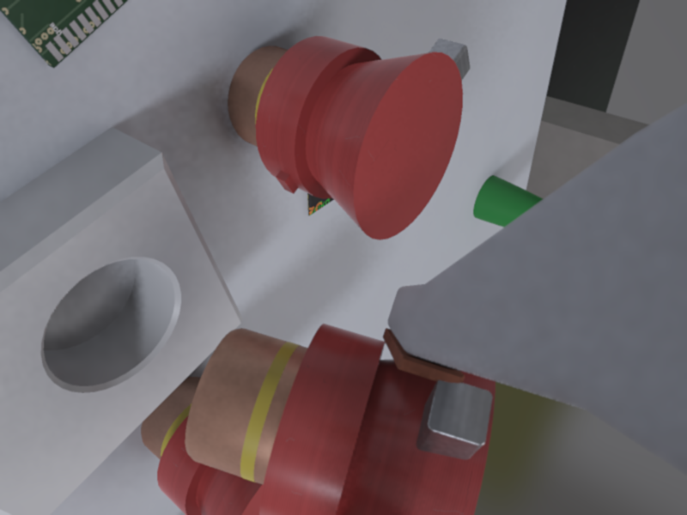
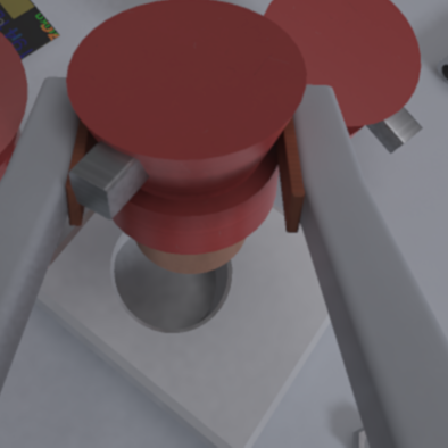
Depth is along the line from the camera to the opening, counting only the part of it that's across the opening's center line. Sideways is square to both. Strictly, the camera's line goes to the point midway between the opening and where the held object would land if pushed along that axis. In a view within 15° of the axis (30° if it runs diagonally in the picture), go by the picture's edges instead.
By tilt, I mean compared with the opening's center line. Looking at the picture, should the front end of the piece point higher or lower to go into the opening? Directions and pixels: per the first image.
higher

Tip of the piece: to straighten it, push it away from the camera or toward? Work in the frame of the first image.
Away

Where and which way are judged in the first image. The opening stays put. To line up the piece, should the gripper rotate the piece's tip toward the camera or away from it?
Rotate the tip 16° away from the camera.

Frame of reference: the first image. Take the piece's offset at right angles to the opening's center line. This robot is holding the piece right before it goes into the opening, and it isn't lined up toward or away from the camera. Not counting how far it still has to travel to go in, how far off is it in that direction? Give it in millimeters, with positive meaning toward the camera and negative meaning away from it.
-4.7 mm

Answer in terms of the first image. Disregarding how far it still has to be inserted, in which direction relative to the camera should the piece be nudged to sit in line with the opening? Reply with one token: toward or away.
toward
